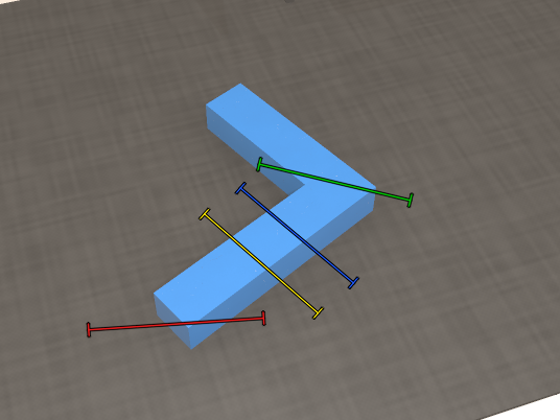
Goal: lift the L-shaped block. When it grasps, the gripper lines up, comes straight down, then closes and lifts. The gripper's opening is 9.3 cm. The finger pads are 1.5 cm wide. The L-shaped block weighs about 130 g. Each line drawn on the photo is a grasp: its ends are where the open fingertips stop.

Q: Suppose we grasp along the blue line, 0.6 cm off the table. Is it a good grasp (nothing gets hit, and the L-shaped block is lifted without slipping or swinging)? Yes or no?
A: Yes
